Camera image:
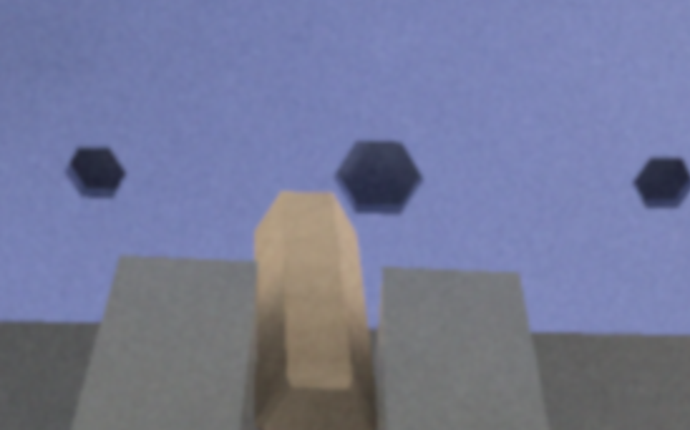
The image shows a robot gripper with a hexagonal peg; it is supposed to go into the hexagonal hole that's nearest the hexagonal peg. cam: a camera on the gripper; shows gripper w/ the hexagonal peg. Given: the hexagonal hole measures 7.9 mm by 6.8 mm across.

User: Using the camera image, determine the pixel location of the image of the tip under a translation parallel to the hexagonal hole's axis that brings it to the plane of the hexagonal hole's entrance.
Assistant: (322,129)
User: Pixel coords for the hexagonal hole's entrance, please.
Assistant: (378,178)
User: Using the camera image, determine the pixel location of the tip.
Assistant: (305,230)
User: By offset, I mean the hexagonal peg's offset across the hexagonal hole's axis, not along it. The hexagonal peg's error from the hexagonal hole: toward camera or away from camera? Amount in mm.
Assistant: Toward camera, 3.8 mm.
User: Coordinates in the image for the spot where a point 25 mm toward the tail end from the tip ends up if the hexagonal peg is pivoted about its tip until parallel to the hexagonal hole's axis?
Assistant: (275,401)
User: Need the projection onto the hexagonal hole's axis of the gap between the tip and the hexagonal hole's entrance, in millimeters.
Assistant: 20.7 mm
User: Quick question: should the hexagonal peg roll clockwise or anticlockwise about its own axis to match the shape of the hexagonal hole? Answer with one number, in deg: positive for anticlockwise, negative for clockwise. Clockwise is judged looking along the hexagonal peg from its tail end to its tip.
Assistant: 3
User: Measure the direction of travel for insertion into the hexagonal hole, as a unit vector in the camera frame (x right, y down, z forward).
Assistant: [0.03, -0.45, 0.89]
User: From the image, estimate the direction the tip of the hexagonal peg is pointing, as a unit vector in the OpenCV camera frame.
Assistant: [-0.07, -0.45, 0.89]
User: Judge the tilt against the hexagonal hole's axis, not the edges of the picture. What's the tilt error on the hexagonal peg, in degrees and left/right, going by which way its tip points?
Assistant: 6° left
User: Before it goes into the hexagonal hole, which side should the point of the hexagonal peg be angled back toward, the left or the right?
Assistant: It should be angled back toward the right.
